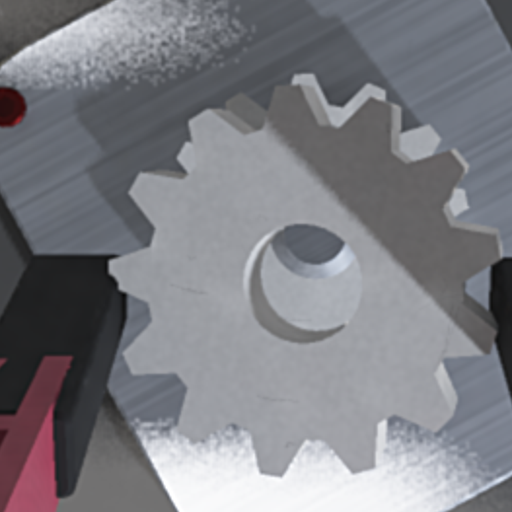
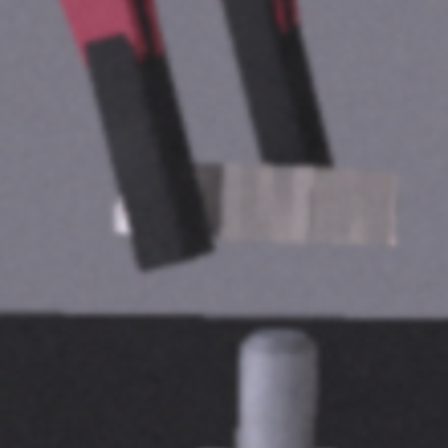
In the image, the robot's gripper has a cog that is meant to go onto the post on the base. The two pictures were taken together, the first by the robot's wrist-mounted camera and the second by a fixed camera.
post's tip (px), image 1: [315, 233]
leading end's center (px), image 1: [316, 274]
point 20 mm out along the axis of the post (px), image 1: [316, 240]
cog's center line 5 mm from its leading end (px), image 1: [308, 279]
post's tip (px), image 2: [279, 334]
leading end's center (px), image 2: [256, 238]
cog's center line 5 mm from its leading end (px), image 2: [258, 198]
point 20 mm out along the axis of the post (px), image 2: [284, 174]
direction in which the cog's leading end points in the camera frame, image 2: [-0.05, 1.00, -0.03]
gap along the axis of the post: 11.7 mm
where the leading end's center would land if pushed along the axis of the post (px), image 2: [253, 331]
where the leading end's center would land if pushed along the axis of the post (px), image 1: [316, 267]

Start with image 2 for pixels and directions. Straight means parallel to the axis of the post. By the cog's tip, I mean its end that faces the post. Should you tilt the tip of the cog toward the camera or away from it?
away

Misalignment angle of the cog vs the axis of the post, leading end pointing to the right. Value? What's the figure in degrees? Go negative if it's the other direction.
-1

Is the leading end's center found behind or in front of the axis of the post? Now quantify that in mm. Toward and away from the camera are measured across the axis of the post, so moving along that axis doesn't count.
behind, 1.2 mm

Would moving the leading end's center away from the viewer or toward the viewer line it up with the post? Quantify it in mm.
toward, 1.2 mm
